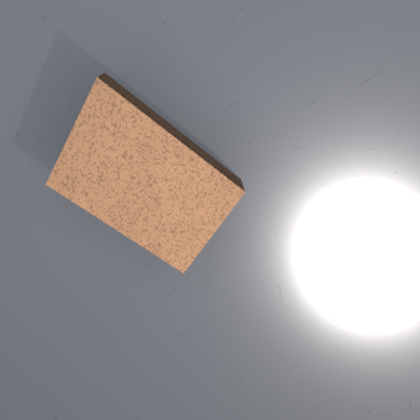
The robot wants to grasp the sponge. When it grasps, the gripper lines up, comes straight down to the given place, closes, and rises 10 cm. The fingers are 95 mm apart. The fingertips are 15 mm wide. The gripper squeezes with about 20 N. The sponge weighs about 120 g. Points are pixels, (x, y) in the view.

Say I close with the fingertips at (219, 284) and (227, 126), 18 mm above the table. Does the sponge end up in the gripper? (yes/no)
no
